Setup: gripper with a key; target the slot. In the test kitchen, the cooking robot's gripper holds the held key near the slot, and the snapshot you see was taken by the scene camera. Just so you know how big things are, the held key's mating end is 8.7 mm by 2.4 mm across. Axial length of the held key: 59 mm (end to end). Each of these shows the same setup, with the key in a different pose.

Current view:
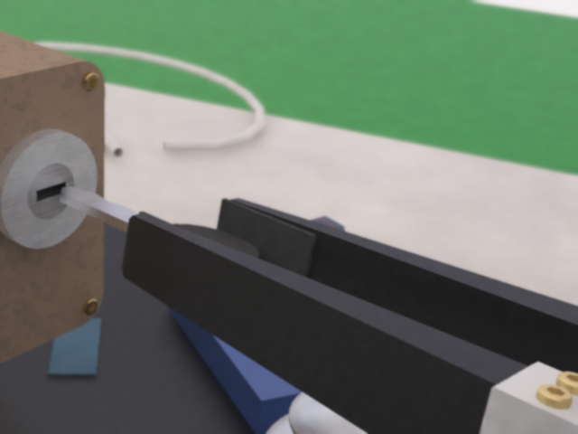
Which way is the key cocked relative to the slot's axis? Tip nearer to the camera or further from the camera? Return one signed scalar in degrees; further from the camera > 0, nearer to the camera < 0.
0
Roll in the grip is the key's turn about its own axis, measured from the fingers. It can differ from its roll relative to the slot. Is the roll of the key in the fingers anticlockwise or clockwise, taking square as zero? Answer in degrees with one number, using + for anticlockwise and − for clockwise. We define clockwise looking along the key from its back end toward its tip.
0
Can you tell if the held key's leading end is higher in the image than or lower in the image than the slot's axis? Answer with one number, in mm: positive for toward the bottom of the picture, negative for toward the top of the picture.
-1.5
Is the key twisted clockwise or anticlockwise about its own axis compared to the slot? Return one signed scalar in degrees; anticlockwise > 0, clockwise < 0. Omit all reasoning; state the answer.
-10

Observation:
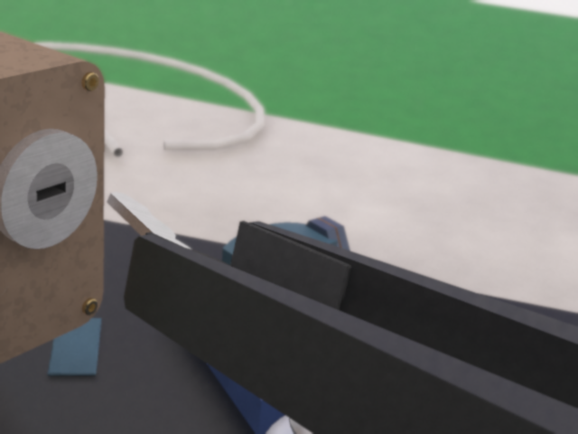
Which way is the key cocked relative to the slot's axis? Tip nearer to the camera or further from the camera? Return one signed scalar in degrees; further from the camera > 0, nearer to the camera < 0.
18
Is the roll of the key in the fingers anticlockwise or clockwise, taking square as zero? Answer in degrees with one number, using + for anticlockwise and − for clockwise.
-12
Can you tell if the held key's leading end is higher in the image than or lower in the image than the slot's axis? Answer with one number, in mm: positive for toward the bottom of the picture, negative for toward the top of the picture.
-5.3
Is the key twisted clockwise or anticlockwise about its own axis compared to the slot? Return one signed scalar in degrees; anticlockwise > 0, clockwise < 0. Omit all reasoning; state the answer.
-25

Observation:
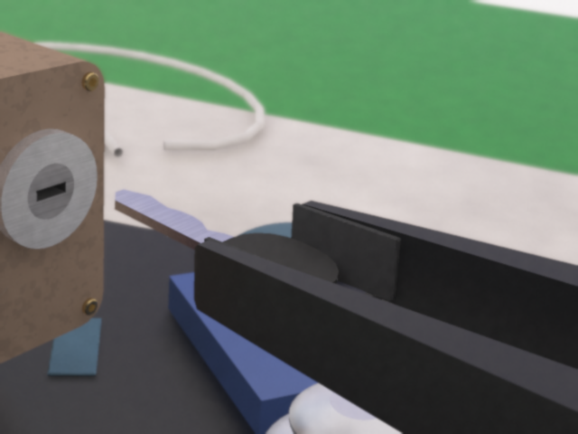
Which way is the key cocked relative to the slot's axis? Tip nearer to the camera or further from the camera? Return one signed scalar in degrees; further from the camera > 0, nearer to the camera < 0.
-4
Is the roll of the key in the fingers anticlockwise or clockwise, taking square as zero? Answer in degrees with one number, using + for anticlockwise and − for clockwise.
0
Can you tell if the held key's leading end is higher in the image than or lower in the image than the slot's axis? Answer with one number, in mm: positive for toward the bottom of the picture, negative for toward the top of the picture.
-5.9
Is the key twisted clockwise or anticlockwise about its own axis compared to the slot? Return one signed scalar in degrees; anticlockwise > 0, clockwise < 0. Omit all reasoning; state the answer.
-1

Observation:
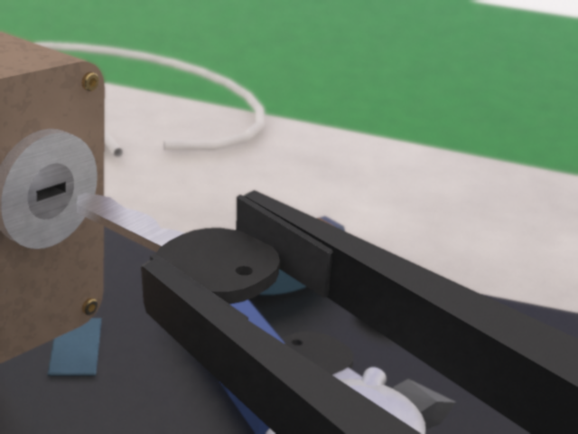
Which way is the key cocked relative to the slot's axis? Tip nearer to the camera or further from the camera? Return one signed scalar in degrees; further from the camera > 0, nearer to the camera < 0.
-1
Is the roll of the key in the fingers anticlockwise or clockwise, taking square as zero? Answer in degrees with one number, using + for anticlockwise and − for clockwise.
-10
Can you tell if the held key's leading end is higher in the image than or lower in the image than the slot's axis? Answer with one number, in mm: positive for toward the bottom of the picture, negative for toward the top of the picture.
-1.6
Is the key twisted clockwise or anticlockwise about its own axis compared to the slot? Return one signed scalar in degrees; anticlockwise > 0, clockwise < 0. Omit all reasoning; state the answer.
4

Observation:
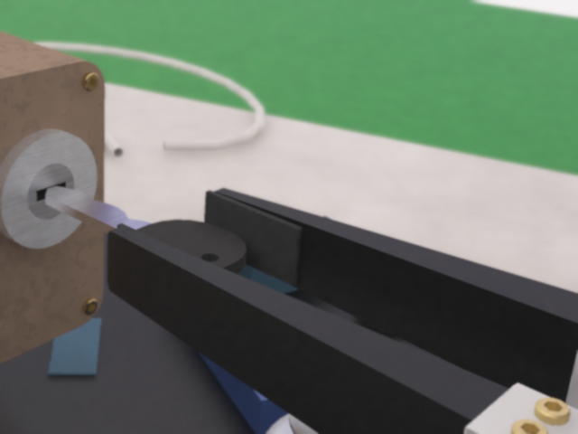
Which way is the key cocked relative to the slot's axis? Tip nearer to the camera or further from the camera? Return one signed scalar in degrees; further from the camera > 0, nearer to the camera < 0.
0
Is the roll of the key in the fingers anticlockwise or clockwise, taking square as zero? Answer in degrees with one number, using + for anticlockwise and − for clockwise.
0
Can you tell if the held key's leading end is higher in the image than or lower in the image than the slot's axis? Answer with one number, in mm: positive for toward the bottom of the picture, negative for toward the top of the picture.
0.0
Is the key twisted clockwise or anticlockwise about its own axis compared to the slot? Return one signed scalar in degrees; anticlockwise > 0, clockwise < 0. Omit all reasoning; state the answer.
0

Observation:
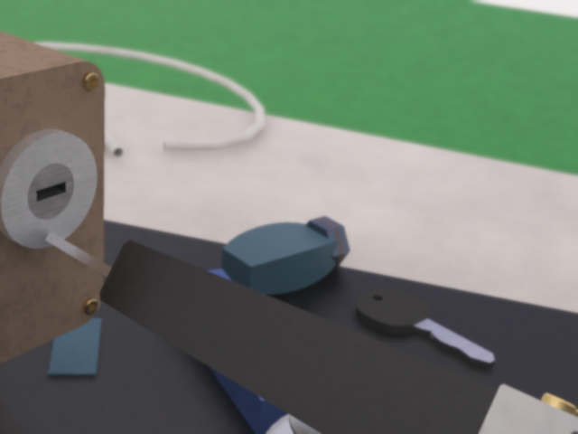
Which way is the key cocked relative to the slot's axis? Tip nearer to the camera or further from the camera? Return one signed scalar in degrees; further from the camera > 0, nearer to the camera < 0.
3
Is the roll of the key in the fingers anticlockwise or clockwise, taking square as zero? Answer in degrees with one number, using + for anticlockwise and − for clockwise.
-5
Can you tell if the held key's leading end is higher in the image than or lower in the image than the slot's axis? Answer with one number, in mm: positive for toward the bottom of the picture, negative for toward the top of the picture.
10.6
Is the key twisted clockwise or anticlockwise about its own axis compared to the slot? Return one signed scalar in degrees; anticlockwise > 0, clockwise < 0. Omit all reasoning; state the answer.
-41

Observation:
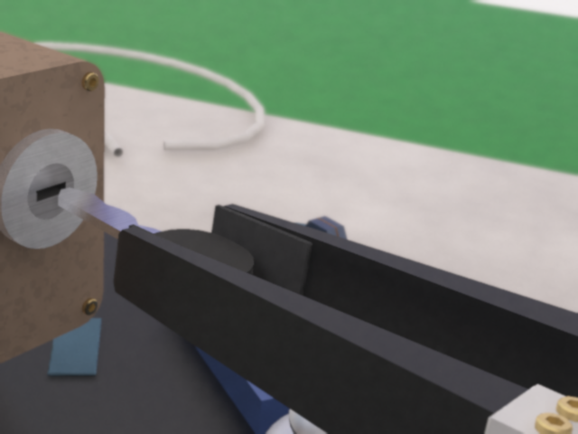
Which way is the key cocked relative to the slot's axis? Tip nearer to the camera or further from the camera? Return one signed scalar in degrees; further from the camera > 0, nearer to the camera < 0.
2
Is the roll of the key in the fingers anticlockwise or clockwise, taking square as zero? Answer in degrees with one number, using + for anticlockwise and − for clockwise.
5
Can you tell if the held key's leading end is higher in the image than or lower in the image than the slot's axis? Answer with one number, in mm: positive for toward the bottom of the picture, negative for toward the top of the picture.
-1.1
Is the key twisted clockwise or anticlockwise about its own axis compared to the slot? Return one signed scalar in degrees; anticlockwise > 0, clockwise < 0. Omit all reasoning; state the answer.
-2

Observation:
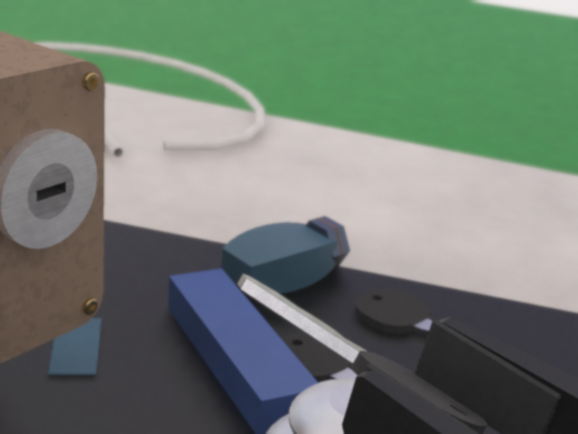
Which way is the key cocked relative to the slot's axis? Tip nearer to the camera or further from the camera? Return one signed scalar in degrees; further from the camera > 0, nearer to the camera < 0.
-5
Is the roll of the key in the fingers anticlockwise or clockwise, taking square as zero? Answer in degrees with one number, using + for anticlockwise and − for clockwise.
-31
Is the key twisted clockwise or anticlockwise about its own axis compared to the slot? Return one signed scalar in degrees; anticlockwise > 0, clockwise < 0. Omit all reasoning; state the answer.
-31
